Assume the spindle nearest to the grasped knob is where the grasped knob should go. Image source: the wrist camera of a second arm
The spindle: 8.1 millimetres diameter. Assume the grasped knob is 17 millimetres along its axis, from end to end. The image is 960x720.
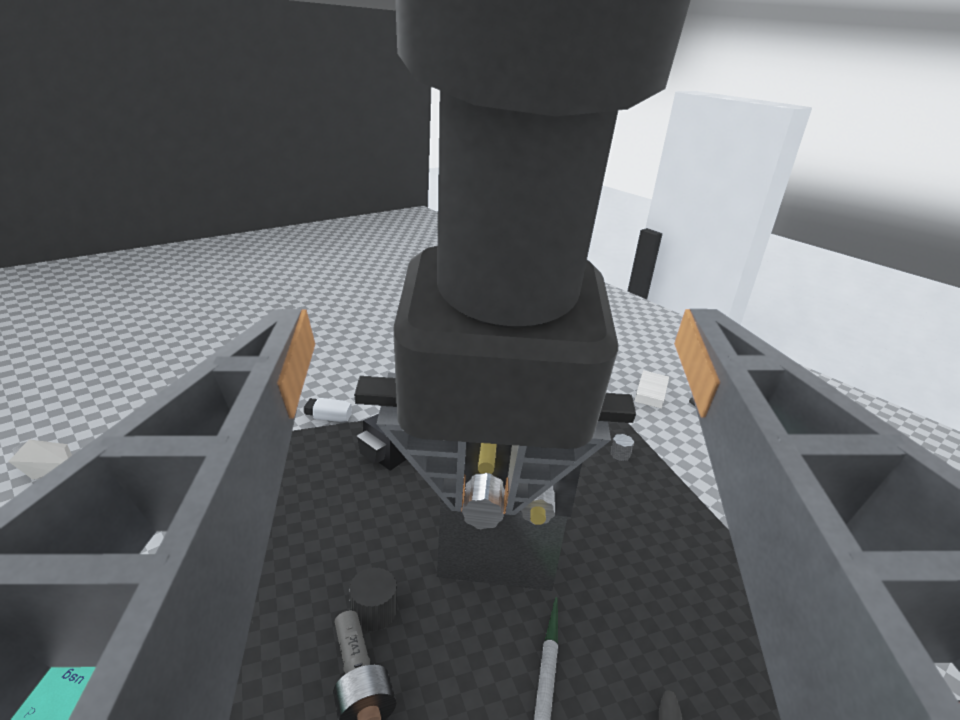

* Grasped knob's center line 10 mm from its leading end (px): (483,503)
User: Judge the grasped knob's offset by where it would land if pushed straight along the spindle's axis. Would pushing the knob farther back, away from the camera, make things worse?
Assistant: No
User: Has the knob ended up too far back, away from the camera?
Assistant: No
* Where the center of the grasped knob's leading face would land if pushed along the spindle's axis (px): (488,459)
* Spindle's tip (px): (486,468)
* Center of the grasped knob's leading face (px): (485,487)
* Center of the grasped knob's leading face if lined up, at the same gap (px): (482,497)
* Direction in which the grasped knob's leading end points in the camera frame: [0.09, -0.49, 0.87]
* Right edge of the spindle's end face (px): (494,469)
